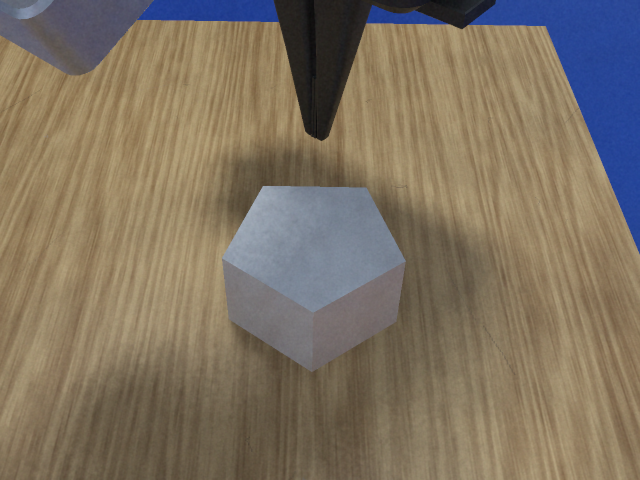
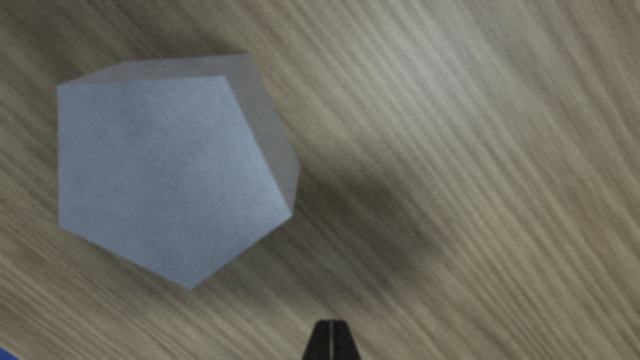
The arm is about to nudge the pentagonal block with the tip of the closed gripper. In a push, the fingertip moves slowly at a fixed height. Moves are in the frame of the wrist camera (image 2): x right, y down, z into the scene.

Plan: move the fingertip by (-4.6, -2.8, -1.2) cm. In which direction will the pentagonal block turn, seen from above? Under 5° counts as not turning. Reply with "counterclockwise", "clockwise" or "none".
clockwise
